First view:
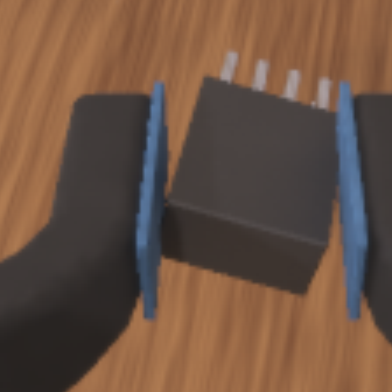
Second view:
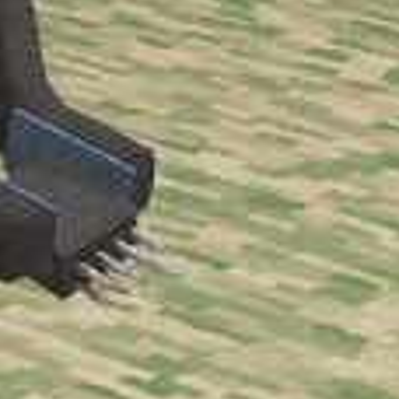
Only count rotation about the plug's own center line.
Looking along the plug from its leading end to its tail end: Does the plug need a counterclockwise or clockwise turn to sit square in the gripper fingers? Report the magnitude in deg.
clockwise, 14°
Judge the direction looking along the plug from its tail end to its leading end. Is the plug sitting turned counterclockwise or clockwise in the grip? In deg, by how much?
clockwise, 14°
